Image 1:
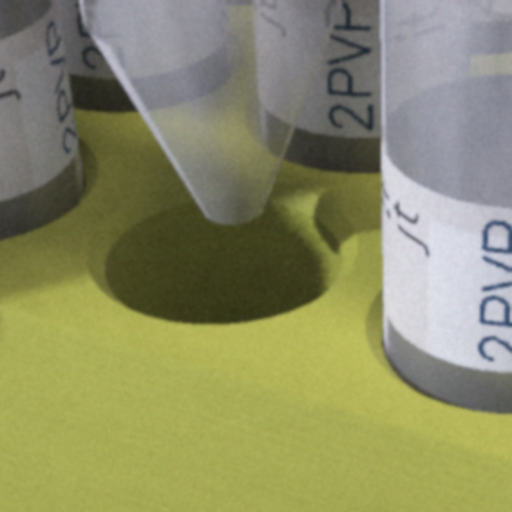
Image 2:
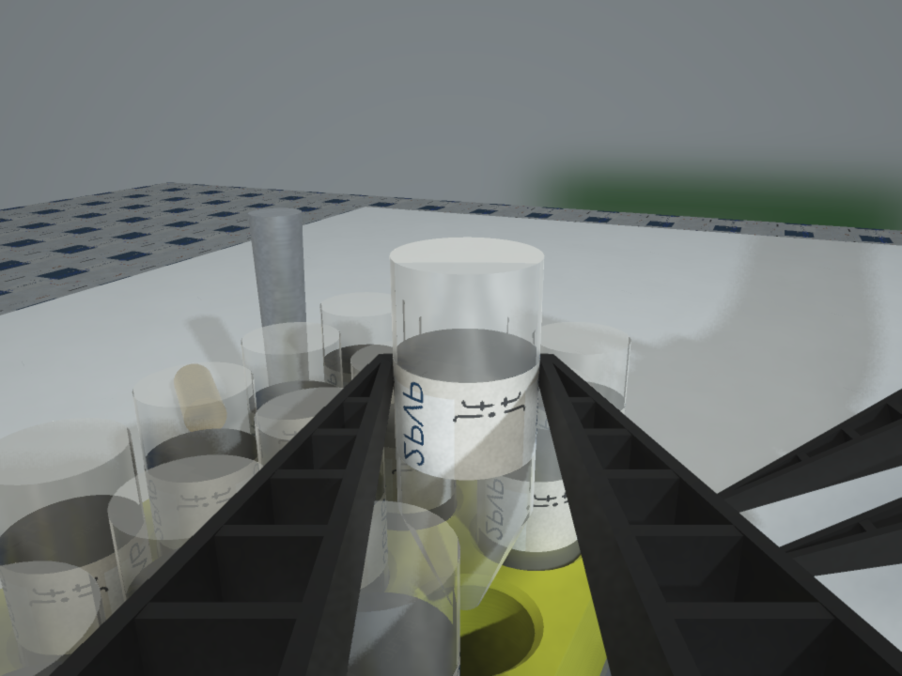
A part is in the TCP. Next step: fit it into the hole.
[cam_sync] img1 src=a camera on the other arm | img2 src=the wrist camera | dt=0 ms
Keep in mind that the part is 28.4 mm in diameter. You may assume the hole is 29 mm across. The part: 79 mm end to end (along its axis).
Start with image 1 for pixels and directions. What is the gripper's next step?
Shift the part 1.7 mm to the left and 0.9 mm nearer to the camera. Then push it straight in.
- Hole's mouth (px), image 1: (222, 247)
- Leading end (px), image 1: (233, 208)
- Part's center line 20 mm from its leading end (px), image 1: (217, 51)
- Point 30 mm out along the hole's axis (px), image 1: (201, 9)
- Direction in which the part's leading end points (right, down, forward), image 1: [0.02, 0.74, 0.67]
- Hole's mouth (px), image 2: (469, 621)
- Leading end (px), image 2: (464, 599)
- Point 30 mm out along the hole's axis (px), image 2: (470, 504)
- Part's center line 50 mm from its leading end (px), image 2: (466, 394)
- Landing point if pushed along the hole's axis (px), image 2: (464, 616)
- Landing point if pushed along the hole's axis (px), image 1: (236, 242)
